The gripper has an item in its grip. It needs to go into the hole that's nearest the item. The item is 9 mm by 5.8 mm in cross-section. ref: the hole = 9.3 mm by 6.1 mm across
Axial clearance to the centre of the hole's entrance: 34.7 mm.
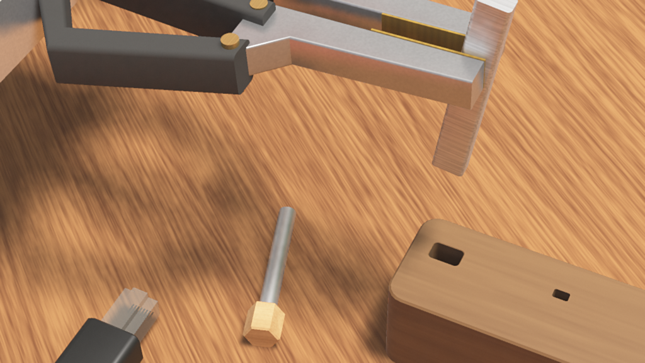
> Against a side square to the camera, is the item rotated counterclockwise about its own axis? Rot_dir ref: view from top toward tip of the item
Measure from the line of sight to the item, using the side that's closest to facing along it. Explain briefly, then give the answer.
Across its tip, its midline runs from (434, 157) to (465, 170)
Square to the camera, that would run from (433, 159) to (466, 168)
So it's rolled about 10° clockwise
So: No

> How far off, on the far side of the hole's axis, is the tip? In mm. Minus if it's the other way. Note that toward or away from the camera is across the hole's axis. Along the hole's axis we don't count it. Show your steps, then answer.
Tip at (450, 163), hole at (446, 253)
Gap along the axis ≈ 34.7 mm
Pushed straight in, it lands at (441, 245)
Its miss has a component of 7.5 px away from the camera
Scale that way ≈ 2.69 px/mm
Offset = 7.5 / 2.69 = 2.8 mm
So: 2.8

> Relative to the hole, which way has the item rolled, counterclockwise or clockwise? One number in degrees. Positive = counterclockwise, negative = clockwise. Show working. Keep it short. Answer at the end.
Across its tip, its midline runs from (434, 157) to (465, 170)
Matched to the hole, that would run from (434, 157) to (465, 170)
So it's rolled about 0°
So: 0

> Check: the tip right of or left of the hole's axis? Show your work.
Tip at (450, 163), hole at (446, 253)
Gap along the axis ≈ 34.7 mm
Pushed straight in, it lands at (441, 245)
Its miss has a component of 5.2 px left
Scale that way ≈ 3.48 px/mm
Offset = 5.2 / 3.48 = 1.5 mm
So: Left

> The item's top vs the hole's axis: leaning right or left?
Right

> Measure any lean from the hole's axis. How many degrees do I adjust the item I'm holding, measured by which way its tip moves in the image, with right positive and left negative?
7°
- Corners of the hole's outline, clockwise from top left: (435, 241), (465, 251), (457, 266), (427, 255)
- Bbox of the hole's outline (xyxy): [427, 241, 465, 266]
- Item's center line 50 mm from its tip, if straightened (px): (464, 19)
